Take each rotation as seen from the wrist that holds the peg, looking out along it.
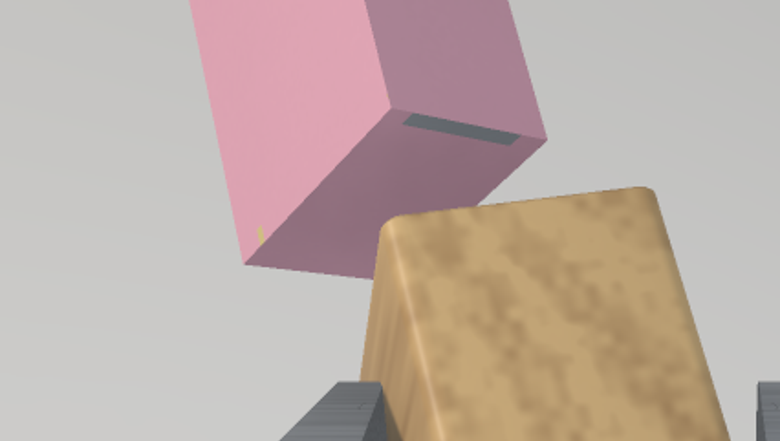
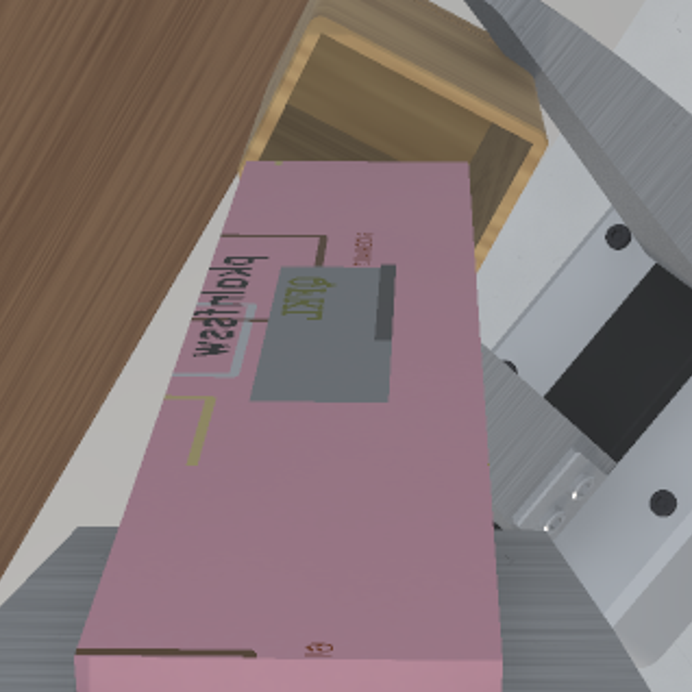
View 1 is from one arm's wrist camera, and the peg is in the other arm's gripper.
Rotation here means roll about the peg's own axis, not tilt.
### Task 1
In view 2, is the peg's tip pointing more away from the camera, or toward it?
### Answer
away
